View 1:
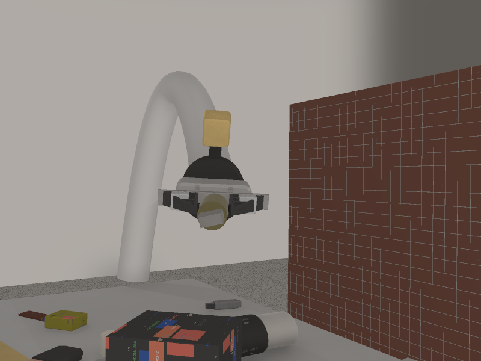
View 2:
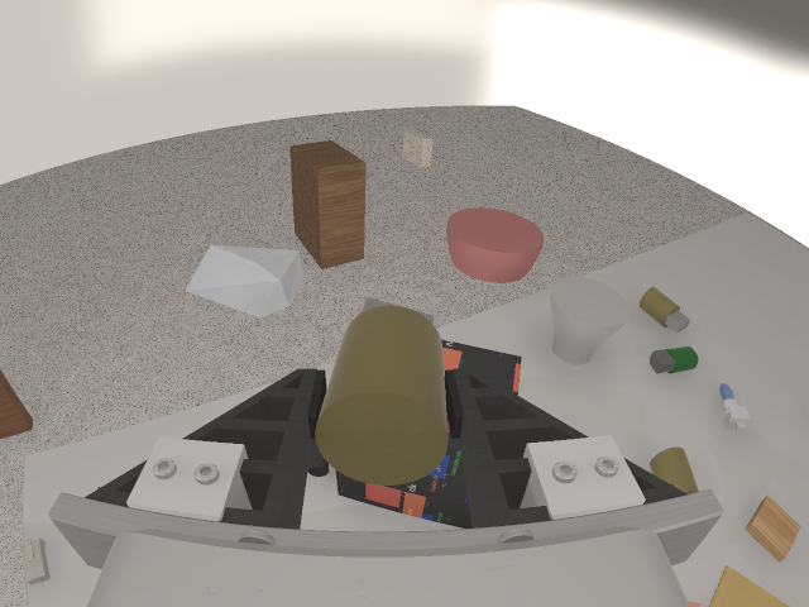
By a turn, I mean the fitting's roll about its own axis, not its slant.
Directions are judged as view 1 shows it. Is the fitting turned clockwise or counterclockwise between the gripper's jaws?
Counterclockwise
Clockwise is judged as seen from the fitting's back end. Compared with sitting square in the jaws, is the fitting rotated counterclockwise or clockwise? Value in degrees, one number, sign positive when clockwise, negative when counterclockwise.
+15.4
